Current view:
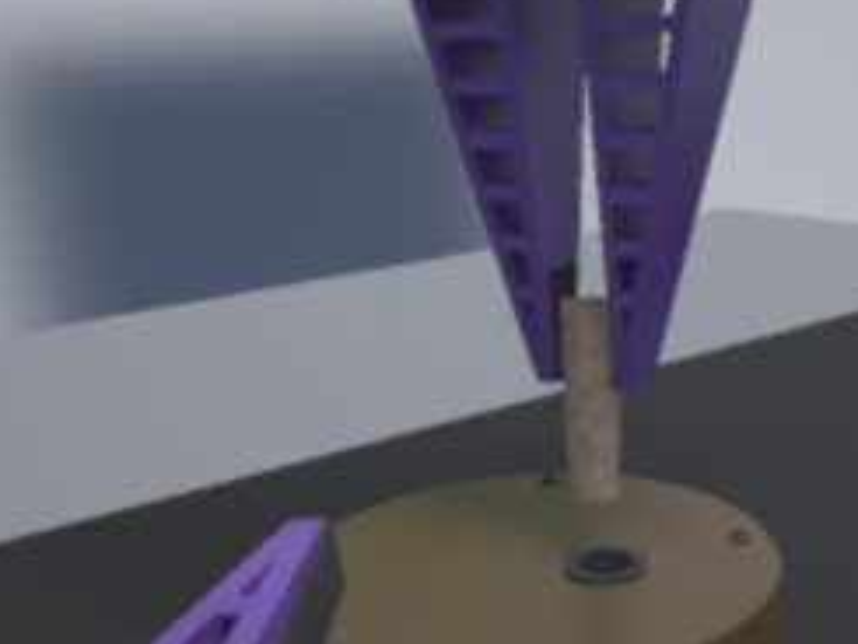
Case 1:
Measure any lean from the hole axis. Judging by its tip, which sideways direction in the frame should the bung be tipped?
Right
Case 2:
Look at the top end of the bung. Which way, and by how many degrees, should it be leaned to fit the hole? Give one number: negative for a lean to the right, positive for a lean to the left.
+1.9°
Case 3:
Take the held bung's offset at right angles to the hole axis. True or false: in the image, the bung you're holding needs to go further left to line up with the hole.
False
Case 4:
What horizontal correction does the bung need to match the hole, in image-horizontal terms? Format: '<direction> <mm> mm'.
right 1.6 mm
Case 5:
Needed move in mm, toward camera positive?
8.4 mm
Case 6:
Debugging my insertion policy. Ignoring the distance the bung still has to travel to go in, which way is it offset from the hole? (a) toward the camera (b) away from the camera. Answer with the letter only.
b
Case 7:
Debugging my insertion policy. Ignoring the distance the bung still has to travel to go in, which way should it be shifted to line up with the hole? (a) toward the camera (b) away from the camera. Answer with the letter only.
a
